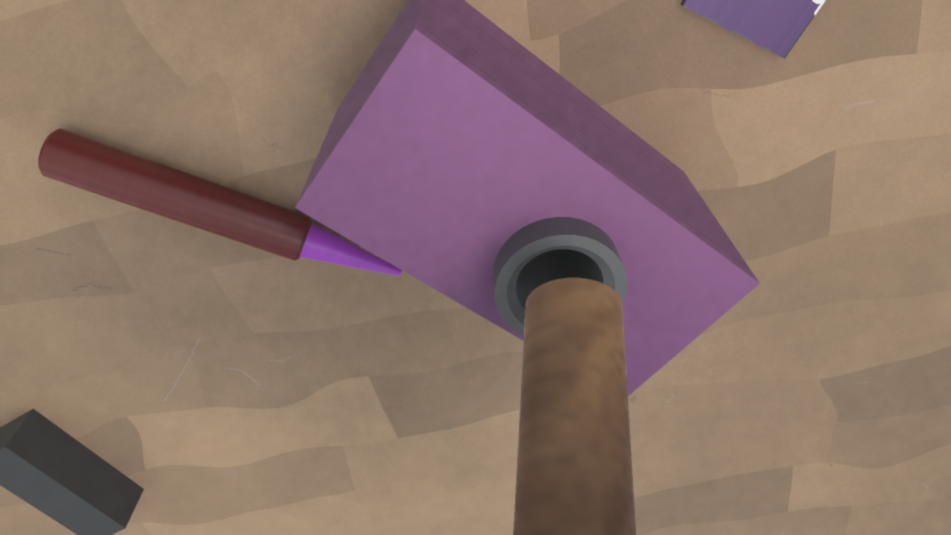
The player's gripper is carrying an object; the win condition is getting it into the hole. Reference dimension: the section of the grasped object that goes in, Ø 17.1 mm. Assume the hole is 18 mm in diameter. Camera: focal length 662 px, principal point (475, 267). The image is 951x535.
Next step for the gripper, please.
Tilt the object's back end 11.0° to the right and 15.6° toward the viewer, pivoting on its tip. Shift the object 2 mm to the left and 7 mm away from the viewer. Then slide it straight in.
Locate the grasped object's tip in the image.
(573, 307)
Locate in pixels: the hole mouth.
(560, 291)
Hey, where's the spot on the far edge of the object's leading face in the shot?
(582, 333)
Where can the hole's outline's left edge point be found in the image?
(517, 301)
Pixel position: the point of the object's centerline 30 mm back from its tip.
(573, 469)
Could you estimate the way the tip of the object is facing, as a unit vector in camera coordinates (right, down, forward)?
[0.09, -0.77, 0.63]
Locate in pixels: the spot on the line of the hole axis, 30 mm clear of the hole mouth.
(585, 396)
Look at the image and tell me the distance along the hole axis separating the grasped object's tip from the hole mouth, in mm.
15 mm
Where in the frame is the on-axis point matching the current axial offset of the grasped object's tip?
(571, 338)
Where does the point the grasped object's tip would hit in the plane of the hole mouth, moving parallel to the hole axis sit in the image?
(562, 262)
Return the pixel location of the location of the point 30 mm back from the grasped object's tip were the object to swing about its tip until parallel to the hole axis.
(605, 435)
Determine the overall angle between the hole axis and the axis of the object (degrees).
19.0°
